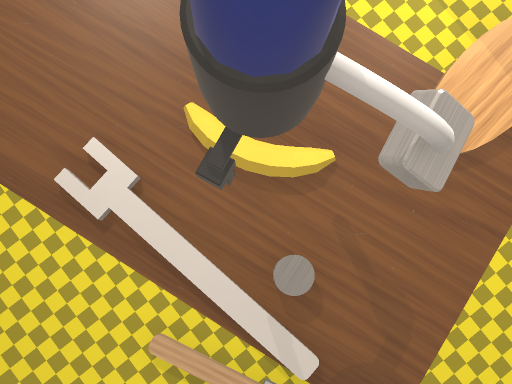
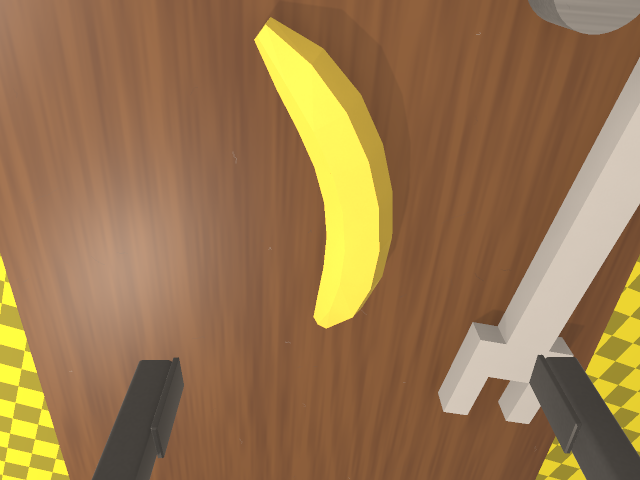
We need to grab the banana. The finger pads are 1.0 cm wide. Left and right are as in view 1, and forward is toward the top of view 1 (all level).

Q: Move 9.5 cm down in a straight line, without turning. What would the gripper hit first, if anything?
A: Nothing
